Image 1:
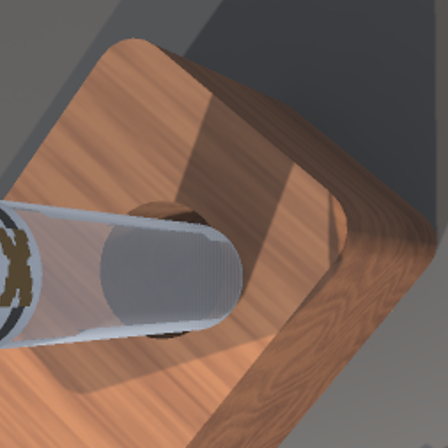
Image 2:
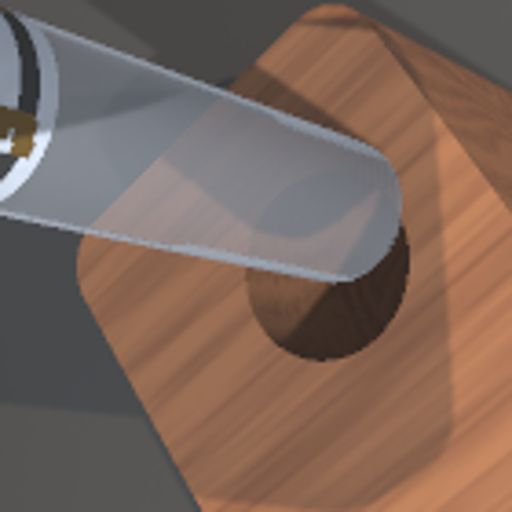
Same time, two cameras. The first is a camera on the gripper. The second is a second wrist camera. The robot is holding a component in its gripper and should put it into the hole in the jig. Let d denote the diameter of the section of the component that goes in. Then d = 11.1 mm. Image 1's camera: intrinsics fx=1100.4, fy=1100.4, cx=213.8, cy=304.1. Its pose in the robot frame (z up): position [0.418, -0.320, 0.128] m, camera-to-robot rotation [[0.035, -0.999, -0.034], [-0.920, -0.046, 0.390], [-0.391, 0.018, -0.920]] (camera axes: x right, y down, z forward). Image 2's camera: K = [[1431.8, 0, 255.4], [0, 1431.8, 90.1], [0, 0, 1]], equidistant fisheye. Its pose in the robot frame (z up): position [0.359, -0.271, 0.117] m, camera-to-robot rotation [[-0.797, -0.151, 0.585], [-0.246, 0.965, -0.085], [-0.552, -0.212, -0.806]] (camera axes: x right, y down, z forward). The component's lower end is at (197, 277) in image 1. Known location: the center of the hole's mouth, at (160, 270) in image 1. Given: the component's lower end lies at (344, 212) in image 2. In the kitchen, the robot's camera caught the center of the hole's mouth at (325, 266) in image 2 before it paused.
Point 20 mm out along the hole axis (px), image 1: (63, 267)
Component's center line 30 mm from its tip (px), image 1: (45, 275)
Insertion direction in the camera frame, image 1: [0.39, -0.02, 0.92]
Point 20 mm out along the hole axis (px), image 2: (168, 231)
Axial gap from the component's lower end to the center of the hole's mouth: 0.1 mm
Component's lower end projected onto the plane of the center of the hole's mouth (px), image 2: (345, 212)
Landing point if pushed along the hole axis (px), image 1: (197, 277)
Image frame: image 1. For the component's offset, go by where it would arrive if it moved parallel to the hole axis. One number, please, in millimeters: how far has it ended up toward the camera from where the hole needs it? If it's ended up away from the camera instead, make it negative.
+4.4 mm
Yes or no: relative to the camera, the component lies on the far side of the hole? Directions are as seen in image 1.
No
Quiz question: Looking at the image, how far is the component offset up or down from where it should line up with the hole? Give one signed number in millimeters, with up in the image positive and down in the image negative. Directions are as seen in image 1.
-0.7 mm
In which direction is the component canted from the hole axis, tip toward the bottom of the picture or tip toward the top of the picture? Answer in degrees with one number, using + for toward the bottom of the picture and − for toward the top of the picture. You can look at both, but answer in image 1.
0
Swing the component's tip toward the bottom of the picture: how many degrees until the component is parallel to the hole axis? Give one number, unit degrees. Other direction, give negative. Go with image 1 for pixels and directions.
0
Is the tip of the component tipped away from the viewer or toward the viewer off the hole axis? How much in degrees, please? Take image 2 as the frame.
0 deg
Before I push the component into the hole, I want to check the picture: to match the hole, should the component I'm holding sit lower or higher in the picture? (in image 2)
lower
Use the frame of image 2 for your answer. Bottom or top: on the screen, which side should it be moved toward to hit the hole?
bottom
